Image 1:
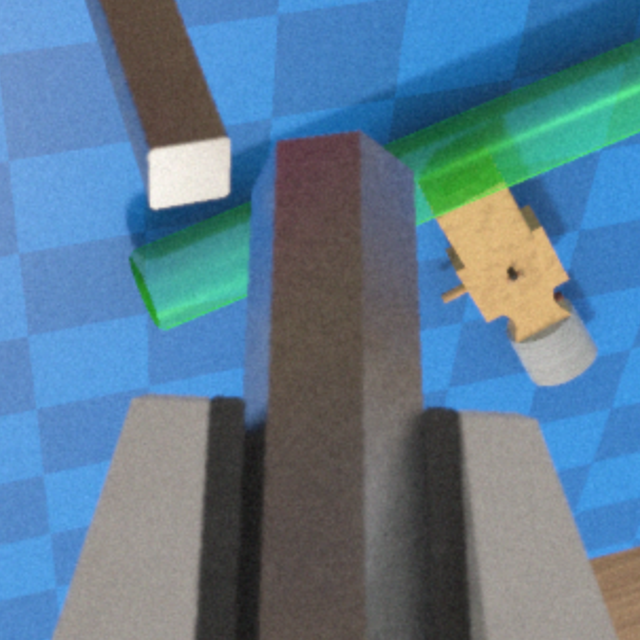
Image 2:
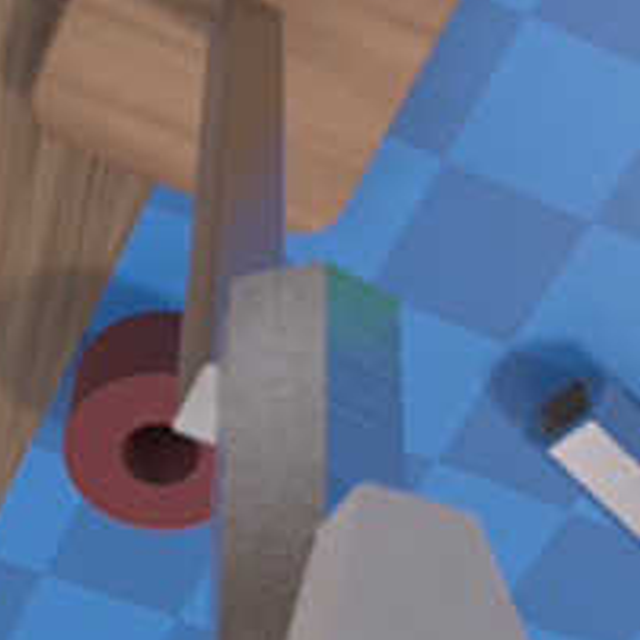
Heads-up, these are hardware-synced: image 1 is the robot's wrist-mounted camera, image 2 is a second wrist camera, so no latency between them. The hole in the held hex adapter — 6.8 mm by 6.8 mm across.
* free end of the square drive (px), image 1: [190, 173]
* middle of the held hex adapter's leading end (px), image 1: [332, 178]
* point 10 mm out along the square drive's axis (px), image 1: [223, 267]
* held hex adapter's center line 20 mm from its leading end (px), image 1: [331, 401]
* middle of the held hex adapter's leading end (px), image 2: [307, 315]
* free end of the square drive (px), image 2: [229, 411]
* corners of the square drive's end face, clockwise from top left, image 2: [206, 362], [288, 393], [251, 457], [171, 428]
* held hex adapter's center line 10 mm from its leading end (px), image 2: [307, 437]
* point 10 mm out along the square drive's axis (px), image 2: [226, 498]
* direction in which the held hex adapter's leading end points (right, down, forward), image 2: [0.02, -0.79, 0.62]
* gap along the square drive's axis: 2.1 mm
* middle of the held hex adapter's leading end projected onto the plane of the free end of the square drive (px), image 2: [307, 298]
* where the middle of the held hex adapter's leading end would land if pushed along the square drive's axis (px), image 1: [324, 159]
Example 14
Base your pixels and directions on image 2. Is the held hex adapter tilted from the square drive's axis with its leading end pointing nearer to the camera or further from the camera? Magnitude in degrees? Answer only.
19° nearer
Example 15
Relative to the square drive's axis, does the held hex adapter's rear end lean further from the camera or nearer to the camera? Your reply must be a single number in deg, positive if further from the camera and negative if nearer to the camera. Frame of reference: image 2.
19
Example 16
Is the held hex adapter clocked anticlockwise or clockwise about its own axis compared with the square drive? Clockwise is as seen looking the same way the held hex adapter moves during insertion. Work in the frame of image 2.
clockwise
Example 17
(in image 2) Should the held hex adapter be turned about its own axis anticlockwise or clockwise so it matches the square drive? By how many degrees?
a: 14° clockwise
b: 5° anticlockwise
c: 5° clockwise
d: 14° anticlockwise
d
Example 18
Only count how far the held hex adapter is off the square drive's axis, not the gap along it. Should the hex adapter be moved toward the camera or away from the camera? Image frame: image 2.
away from the camera
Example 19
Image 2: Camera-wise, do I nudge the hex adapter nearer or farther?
farther
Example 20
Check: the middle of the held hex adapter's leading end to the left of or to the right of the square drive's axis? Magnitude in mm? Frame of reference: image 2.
5.4 mm right
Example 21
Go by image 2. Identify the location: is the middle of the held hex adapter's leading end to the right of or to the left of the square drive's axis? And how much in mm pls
5.4 mm right
